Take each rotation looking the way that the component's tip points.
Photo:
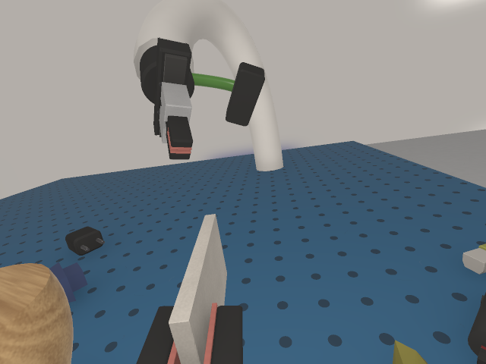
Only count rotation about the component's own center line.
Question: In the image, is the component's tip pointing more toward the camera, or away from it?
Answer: away
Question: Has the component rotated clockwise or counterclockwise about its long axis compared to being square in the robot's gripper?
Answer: counterclockwise
